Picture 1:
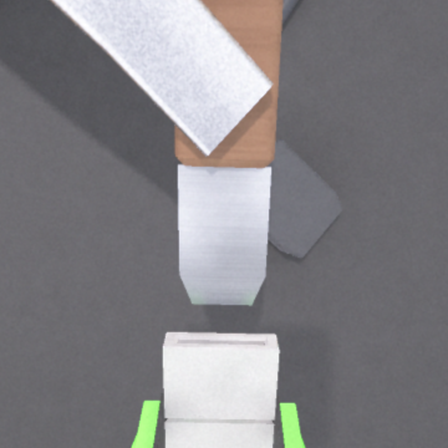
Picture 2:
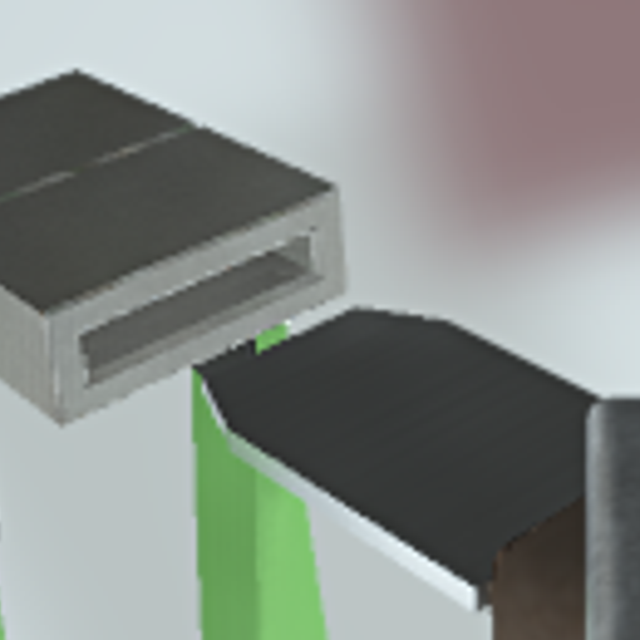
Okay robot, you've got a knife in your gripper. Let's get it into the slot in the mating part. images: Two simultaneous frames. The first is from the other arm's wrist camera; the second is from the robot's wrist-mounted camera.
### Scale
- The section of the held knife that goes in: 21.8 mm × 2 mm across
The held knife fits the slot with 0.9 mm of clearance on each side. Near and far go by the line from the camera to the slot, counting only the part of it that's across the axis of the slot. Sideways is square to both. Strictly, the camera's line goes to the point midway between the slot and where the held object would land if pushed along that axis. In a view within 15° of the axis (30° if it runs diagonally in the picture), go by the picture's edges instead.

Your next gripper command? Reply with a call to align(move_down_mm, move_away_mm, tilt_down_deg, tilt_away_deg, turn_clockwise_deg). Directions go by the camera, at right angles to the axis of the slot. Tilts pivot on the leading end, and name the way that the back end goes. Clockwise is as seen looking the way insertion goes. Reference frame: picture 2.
align(0.0, 0.0, 0, 0, 0)
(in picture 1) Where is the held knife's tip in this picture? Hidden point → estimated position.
[222, 303]
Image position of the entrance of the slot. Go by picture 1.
[221, 340]
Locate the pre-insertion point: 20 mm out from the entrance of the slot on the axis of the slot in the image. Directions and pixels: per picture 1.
[222, 267]
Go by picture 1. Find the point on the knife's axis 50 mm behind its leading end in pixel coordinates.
[226, 90]
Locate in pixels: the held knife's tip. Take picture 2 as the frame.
[281, 346]
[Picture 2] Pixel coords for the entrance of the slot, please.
[207, 303]
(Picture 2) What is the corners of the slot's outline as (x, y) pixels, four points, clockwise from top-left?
[86, 336], [314, 236], [318, 274], [93, 376]
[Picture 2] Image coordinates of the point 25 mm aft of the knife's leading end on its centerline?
[498, 471]
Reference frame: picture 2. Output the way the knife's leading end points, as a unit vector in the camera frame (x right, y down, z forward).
[-0.73, -0.37, 0.58]
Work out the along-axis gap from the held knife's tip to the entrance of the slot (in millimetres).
10 mm
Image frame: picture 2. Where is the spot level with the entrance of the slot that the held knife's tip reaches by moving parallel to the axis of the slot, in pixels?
[207, 303]
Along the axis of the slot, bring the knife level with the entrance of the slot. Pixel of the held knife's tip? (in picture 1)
[221, 340]
